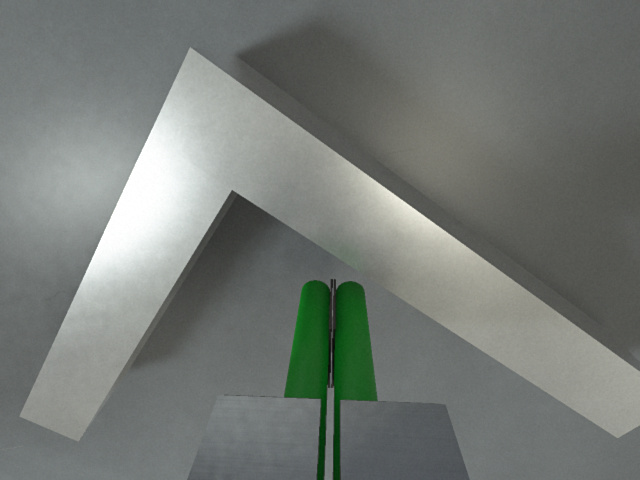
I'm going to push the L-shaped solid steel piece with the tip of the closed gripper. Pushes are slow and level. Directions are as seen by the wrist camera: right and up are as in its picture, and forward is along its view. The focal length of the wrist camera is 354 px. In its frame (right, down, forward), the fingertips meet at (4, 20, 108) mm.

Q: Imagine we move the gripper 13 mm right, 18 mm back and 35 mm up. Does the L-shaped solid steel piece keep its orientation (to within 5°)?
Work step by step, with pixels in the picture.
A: The push goes from (332, 306) to (384, 181).
In the picture, it goes mostly up.
The center of mass is at (304, 272). Projected to the push's height, it's at (302, 287).
The push's line passes right of the center of mass.
Pushing up, right of the center of mass, turns it counterclockwise.
Answer: No.
